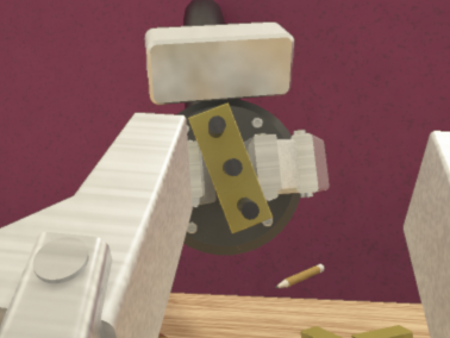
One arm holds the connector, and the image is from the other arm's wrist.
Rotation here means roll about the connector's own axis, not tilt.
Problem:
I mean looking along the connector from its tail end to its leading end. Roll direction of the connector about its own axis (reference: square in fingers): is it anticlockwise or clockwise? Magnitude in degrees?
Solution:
16° clockwise
